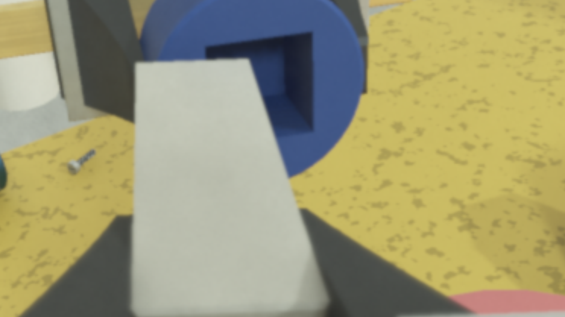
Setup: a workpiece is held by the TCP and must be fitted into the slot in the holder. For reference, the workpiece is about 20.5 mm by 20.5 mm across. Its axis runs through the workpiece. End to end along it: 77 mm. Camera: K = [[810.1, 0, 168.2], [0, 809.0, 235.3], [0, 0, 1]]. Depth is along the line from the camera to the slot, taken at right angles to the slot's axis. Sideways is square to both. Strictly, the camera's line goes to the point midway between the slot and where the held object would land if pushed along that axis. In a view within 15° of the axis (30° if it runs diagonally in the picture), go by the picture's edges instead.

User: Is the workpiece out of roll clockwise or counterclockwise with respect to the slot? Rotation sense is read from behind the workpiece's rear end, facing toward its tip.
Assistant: Clockwise
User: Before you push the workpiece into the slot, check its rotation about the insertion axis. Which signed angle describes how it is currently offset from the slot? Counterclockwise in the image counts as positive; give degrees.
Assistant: -4°
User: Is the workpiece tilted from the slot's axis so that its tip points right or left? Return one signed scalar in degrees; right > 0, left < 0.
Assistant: 6
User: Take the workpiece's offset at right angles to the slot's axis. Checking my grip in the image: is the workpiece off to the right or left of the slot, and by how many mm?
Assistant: Left, 14 mm
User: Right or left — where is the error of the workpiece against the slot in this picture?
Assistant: Left
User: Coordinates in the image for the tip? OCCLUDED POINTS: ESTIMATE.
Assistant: (192, 112)
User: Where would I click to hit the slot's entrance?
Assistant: (261, 91)
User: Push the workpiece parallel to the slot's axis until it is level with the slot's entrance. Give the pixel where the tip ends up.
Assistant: (185, 96)
